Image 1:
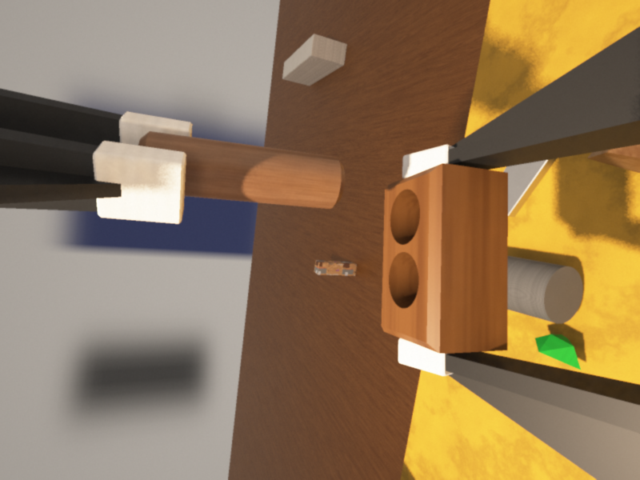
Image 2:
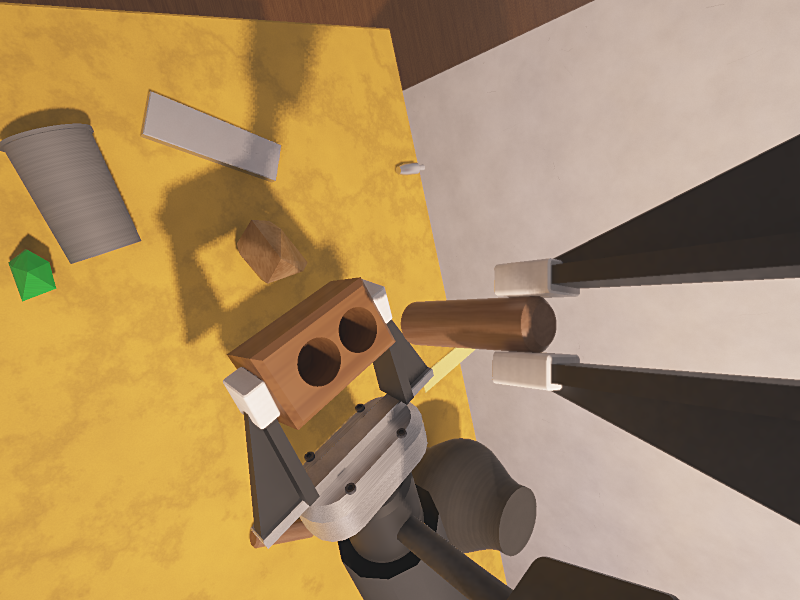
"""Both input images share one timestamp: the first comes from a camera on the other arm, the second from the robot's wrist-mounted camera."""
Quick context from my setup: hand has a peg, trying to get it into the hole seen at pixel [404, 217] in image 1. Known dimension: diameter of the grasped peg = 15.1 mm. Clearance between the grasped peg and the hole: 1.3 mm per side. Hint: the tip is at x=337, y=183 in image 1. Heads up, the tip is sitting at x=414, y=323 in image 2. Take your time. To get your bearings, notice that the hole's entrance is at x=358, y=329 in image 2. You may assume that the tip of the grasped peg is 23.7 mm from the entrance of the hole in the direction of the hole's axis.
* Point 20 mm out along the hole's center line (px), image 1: x=345, y=212
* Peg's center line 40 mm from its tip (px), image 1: x=193, y=167
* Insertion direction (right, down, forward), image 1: [0.95, 0.06, 0.31]
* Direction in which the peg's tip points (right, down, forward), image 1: [0.95, 0.06, 0.31]
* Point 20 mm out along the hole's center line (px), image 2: x=390, y=330
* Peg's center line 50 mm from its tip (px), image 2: x=537, y=324
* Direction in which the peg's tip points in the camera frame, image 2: [-0.63, 0.03, 0.78]
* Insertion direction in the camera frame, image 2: [-0.63, 0.03, 0.78]
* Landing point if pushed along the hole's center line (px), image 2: x=374, y=322
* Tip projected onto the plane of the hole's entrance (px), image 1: x=408, y=191
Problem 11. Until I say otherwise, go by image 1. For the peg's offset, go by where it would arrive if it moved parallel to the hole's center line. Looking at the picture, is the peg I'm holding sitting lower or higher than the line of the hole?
higher
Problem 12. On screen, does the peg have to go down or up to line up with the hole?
Down
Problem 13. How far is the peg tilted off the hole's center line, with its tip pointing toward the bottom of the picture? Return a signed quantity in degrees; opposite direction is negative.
0
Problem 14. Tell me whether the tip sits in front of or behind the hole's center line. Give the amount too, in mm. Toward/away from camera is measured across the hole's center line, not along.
In front, 0.5 mm
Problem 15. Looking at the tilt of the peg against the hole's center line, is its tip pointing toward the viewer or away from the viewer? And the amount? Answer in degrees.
0°
